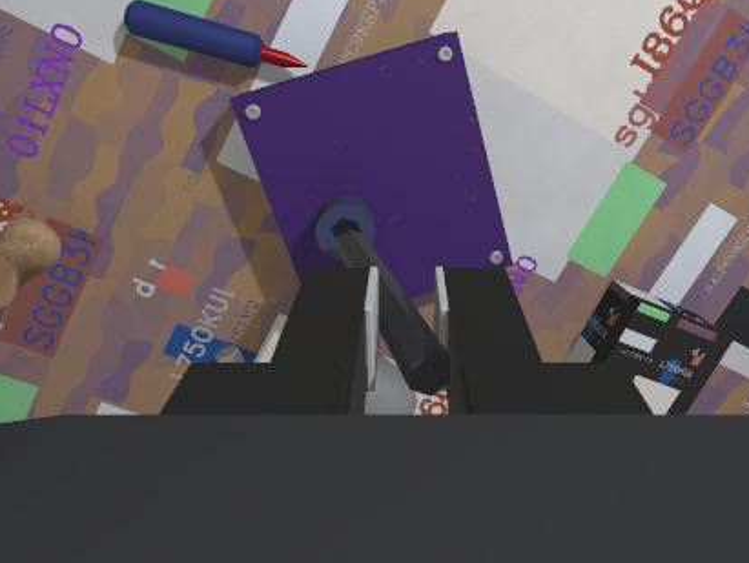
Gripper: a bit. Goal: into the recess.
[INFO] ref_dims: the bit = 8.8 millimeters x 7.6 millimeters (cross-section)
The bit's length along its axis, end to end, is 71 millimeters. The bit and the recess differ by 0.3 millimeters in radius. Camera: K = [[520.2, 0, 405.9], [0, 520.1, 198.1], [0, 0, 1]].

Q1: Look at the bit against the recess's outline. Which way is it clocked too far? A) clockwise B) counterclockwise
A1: A
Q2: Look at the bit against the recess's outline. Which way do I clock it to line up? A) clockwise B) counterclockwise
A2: B
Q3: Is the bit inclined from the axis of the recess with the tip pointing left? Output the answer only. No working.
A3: Yes
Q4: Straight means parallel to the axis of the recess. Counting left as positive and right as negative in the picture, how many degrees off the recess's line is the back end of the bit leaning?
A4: -9°
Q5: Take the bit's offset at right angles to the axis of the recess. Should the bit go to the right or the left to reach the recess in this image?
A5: The left
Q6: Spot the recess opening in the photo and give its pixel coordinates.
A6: [345, 233]
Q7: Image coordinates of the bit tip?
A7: [350, 242]
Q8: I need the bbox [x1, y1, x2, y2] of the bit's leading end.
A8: [339, 231, 361, 254]
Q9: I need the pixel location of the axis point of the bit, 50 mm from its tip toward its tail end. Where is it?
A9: [397, 319]
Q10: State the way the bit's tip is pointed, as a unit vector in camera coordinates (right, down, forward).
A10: [-0.29, -0.24, 0.93]
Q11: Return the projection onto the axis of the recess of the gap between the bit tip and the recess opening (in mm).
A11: 8 mm
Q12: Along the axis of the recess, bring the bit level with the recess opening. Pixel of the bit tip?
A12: [349, 233]
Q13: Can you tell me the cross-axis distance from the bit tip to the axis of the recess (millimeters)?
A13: 1 mm
